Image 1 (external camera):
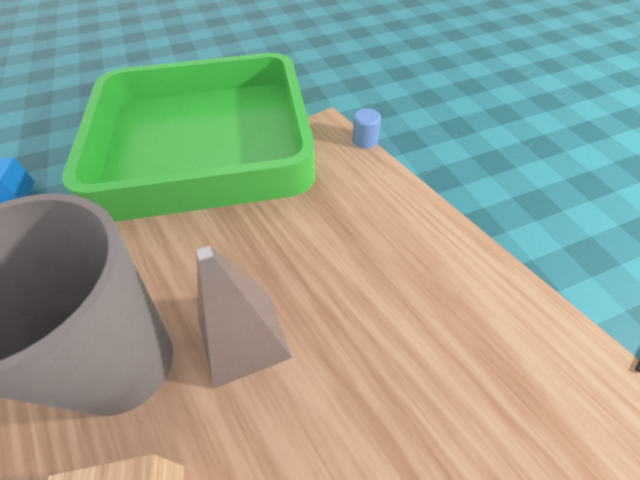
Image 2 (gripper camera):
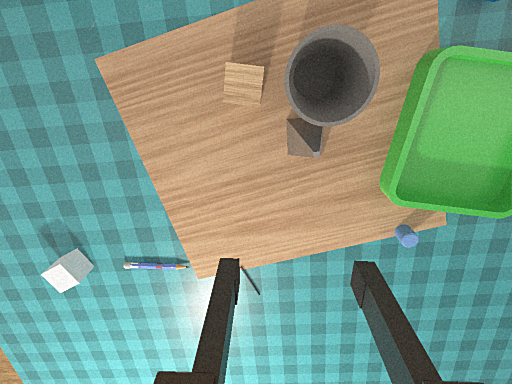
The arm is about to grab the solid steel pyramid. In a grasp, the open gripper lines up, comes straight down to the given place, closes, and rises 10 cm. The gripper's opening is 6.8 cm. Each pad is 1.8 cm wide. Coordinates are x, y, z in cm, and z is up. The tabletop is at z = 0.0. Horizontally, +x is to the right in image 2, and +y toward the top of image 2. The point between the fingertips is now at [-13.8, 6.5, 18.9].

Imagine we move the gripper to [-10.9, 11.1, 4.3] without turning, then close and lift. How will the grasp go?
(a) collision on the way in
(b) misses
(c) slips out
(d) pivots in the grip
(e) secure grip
e

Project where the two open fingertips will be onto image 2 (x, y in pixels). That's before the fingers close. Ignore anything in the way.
[279, 141] and [345, 142]

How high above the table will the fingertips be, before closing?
4.3 cm
